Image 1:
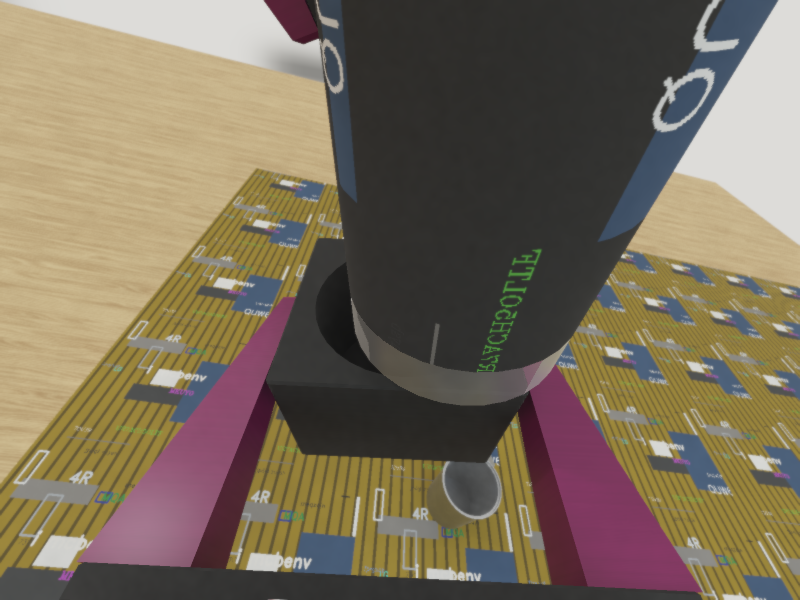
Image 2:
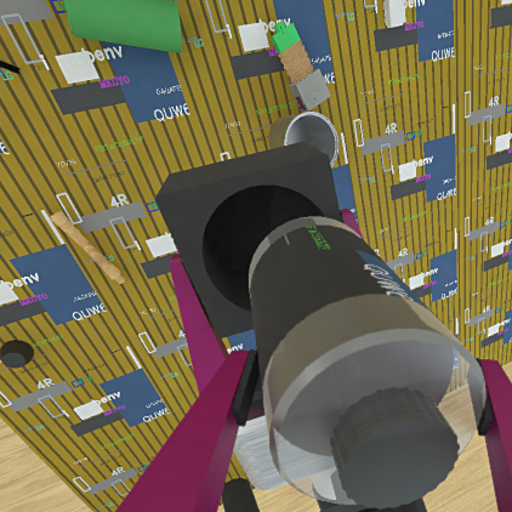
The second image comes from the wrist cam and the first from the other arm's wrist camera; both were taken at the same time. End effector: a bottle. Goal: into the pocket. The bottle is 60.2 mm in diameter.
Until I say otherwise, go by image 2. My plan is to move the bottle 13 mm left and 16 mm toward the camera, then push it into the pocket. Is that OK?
Yes. It's already straight, so go ahead.
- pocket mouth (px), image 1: (404, 300)
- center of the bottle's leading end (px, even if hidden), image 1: (454, 316)
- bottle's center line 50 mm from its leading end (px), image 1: (488, 144)
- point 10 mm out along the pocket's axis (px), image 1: (405, 279)
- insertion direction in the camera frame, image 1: [-0.03, 0.70, 0.71]
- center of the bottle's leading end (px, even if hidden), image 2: (313, 280)
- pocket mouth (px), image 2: (272, 255)
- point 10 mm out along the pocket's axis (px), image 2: (274, 262)
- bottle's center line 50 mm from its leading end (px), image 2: (336, 329)
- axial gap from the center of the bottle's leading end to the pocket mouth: 8 mm
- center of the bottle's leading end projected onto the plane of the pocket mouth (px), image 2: (310, 274)
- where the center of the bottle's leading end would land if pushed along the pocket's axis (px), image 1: (450, 333)
